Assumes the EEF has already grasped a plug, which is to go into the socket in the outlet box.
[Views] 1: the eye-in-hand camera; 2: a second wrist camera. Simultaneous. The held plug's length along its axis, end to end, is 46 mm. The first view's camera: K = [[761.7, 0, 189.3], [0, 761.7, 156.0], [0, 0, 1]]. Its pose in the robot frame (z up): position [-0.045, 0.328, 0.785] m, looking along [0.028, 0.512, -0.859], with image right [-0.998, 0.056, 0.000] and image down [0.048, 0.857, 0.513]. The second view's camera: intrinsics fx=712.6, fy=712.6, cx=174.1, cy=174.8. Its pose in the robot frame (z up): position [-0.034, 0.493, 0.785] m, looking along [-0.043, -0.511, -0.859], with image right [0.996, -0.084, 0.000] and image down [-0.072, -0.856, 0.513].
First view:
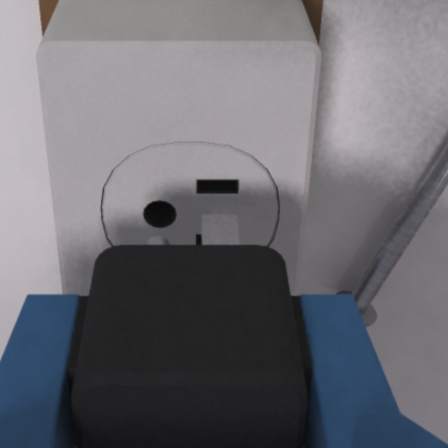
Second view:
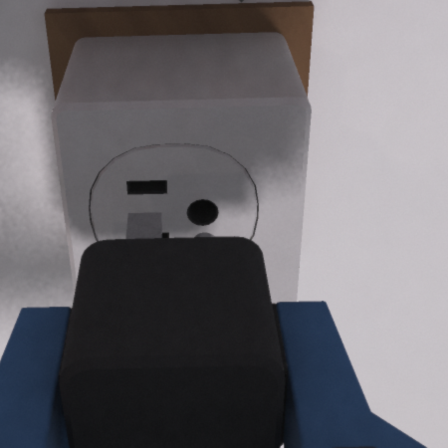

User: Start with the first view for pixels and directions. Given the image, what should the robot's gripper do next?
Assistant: It's lined up and straight, so slide it straight in.
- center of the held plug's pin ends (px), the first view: (190, 245)
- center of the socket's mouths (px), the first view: (190, 214)
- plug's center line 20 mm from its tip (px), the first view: (190, 322)
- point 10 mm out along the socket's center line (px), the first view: (190, 246)
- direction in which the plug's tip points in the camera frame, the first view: [0.00, -0.51, 0.86]
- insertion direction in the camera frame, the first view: [0.00, -0.51, 0.86]
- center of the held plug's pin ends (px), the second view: (173, 241)
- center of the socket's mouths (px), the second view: (173, 213)
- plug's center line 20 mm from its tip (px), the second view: (174, 312)
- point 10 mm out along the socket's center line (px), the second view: (173, 242)
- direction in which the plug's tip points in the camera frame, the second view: [0.00, -0.51, 0.86]
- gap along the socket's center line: 9.7 mm
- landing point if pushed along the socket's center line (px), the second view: (173, 213)
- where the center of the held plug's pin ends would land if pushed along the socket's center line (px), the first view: (190, 214)
